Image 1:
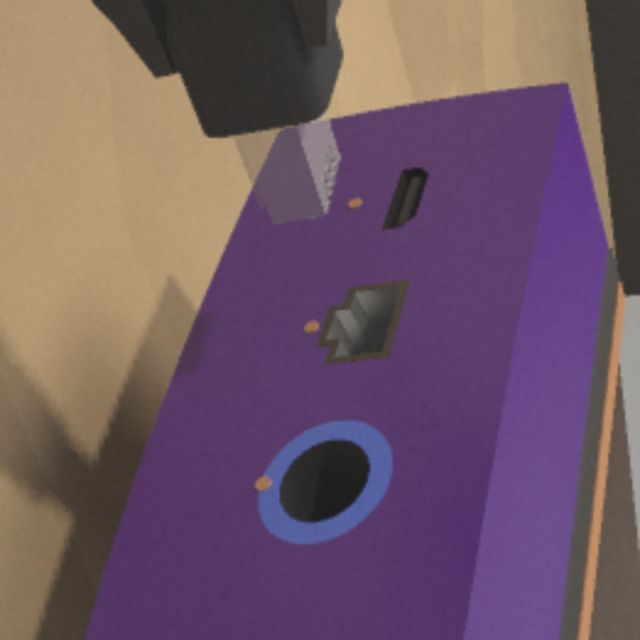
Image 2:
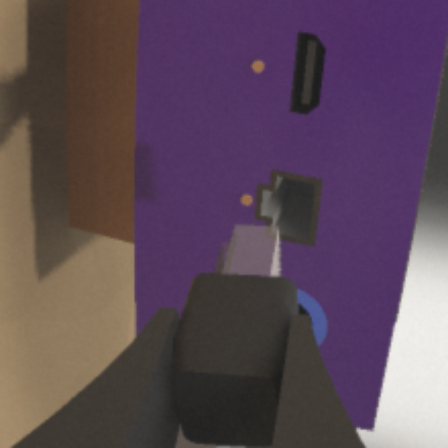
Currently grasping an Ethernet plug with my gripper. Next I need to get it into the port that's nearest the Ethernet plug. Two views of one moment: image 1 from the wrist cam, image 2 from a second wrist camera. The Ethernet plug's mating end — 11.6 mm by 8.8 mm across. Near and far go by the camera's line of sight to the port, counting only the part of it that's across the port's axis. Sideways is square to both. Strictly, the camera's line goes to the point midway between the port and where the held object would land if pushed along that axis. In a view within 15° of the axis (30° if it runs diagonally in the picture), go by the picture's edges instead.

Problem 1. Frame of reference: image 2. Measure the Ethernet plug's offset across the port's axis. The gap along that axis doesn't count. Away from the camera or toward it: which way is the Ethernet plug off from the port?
toward

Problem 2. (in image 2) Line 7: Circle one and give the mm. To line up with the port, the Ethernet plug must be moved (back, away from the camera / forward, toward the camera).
Back, away from the camera, 3.0 mm

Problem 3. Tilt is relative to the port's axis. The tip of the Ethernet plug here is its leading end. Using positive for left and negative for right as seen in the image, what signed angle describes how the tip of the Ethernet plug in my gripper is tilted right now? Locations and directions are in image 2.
8°

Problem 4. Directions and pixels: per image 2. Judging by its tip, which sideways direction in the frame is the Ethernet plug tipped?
Left

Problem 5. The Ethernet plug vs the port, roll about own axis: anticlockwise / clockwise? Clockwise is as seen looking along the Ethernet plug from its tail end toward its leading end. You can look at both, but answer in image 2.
anticlockwise

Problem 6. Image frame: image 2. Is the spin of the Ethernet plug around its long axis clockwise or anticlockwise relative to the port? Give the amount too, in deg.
anticlockwise, 6 degrees

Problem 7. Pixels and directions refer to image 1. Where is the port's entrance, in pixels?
(368, 320)

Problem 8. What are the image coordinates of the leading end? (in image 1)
(307, 191)

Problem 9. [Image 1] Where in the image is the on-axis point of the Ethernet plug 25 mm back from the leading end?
(252, 23)

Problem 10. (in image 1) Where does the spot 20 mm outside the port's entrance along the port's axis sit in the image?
(310, 214)

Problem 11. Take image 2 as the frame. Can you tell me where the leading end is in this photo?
(258, 256)

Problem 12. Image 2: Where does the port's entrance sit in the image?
(293, 208)

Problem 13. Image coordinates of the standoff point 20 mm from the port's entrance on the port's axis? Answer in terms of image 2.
(265, 271)

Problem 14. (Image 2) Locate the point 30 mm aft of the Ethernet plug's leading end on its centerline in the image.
(231, 388)

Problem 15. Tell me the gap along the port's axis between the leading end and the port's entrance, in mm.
21.1 mm

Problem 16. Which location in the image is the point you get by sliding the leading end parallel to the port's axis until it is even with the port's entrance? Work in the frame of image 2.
(289, 191)

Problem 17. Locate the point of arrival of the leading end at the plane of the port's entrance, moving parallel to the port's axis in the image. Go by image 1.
(367, 303)

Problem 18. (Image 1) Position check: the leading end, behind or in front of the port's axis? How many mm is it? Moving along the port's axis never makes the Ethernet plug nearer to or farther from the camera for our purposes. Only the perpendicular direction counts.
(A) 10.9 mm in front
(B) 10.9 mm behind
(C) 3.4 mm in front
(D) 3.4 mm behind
D

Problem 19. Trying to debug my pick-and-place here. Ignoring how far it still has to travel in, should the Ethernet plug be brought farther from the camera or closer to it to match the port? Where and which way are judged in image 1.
Closer

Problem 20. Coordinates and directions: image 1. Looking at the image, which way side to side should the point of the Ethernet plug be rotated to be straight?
Right

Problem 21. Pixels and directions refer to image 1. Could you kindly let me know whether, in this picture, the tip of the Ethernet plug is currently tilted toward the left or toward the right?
The tip is tilted toward the left.
